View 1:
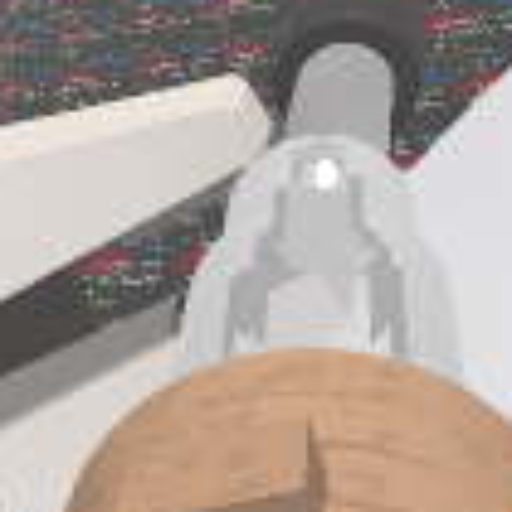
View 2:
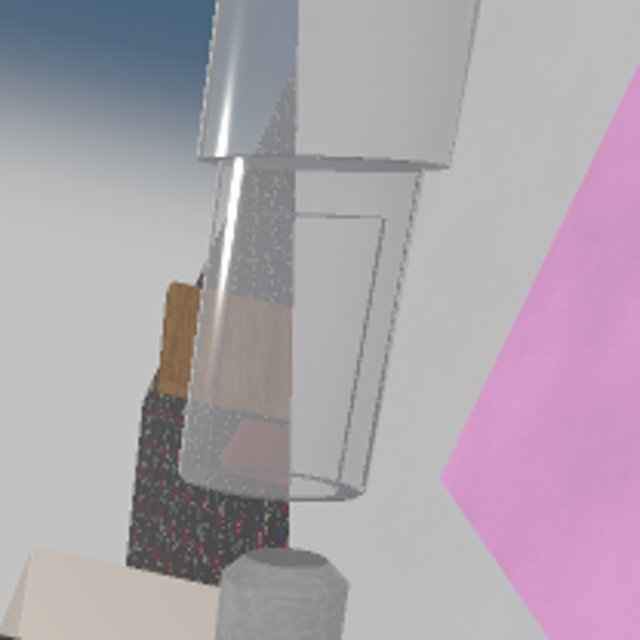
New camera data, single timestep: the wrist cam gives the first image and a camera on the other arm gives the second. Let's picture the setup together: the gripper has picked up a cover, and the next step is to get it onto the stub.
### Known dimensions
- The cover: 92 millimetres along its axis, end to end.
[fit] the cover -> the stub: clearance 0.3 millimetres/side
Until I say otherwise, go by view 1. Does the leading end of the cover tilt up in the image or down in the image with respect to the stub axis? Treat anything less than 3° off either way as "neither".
neither

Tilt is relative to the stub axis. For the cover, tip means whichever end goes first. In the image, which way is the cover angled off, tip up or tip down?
Tip up

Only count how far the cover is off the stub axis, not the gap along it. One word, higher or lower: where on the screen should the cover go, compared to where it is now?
lower

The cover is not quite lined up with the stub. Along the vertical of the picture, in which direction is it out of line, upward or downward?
Upward

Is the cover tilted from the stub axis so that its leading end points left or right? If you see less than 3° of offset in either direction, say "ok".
ok

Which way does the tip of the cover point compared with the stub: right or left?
Left
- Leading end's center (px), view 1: (319, 218)
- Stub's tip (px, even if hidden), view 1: (321, 224)
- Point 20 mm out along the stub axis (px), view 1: (309, 294)
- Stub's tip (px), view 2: (286, 557)
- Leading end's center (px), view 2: (269, 483)
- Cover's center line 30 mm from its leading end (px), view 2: (335, 63)
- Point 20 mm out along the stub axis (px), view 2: (319, 294)
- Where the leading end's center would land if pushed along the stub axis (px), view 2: (261, 554)
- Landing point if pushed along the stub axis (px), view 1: (322, 200)

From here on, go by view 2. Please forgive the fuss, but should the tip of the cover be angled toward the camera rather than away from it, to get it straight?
No
